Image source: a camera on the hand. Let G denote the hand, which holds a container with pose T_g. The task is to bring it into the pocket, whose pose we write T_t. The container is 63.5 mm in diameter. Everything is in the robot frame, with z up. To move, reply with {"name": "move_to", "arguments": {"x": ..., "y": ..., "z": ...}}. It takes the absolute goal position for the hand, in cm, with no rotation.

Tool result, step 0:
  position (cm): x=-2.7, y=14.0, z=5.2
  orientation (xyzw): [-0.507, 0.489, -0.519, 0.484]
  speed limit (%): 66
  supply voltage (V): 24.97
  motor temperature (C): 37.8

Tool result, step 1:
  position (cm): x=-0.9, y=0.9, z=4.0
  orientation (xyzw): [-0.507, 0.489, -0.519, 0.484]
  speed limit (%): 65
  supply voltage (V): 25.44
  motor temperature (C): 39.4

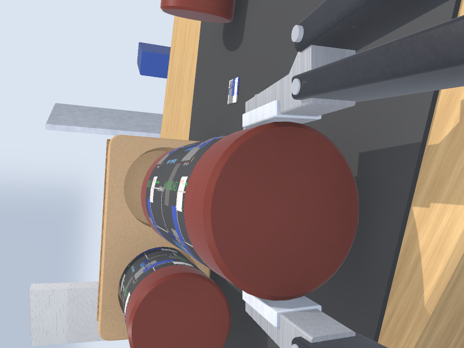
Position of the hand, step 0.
x=-2.7, y=14.0, z=5.2

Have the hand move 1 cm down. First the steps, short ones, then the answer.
Now at x=-0.9, y=0.9, z=4.0
Move by x=0.0, y=0.0, z=-1.0
x: -0.9 + 0.0 = -0.9
y: 0.9 + 0.0 = 0.9
z: 4.0 - 1.0 = 3.0
Answer: {"name": "move_to", "arguments": {"x": -0.9, "y": 0.9, "z": 3.0}}
